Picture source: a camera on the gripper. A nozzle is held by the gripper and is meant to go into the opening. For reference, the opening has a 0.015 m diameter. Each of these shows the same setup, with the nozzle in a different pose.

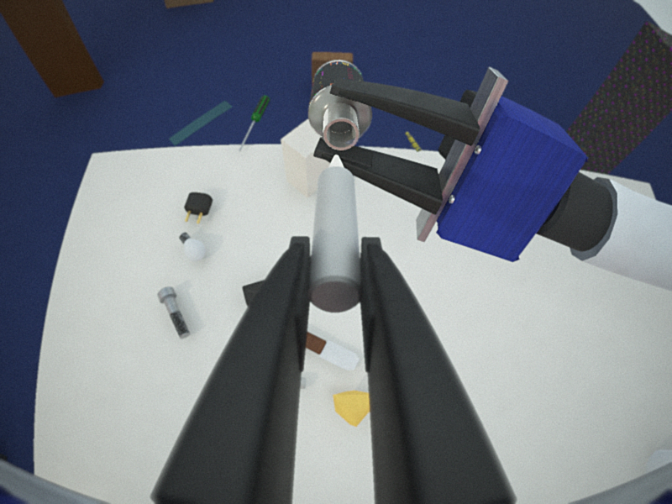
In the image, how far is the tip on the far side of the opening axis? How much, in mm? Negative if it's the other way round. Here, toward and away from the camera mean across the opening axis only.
-2
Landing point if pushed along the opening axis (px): (335, 130)

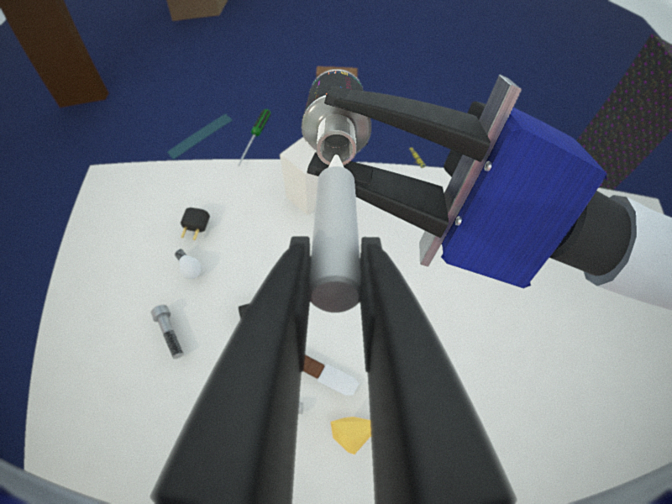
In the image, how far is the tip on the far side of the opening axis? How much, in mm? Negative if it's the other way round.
0
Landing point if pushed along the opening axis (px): (336, 149)

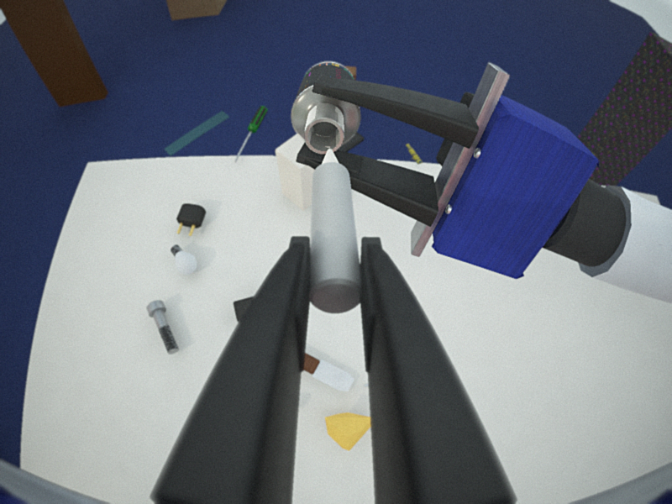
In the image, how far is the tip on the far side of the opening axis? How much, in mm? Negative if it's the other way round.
2
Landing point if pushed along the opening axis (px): (330, 140)

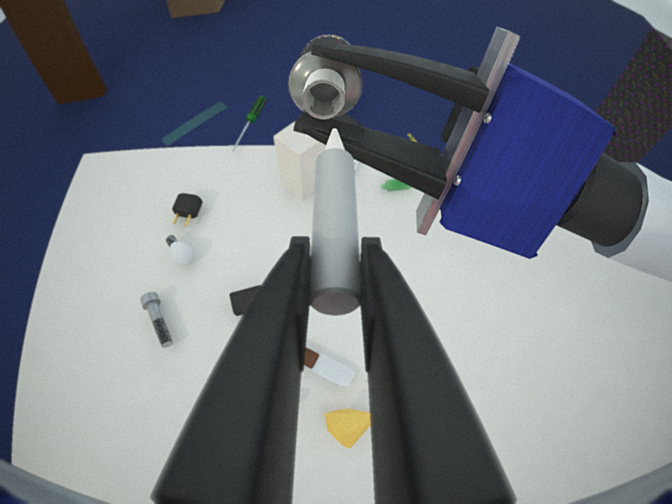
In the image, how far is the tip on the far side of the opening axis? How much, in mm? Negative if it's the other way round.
11
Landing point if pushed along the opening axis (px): (334, 123)

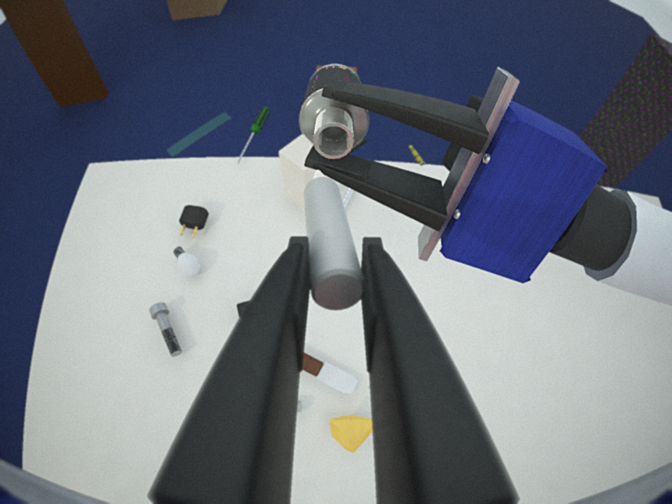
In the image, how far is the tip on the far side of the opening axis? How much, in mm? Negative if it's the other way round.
11
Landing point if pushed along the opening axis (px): (319, 162)

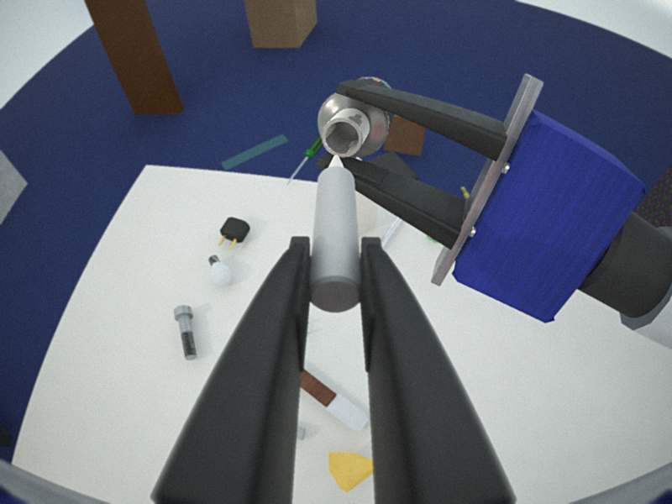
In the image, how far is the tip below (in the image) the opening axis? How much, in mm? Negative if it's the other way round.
8
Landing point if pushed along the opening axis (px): (338, 154)

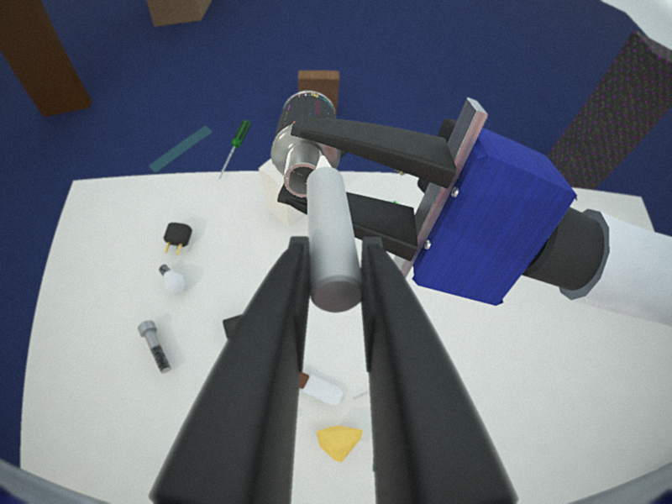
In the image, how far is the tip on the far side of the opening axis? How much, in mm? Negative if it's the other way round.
-14
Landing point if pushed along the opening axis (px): (322, 154)

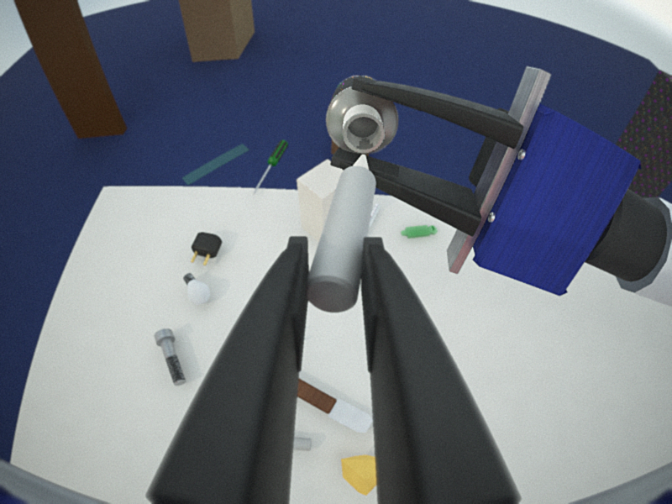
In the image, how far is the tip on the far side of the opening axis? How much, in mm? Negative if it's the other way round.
10
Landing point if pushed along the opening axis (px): (363, 154)
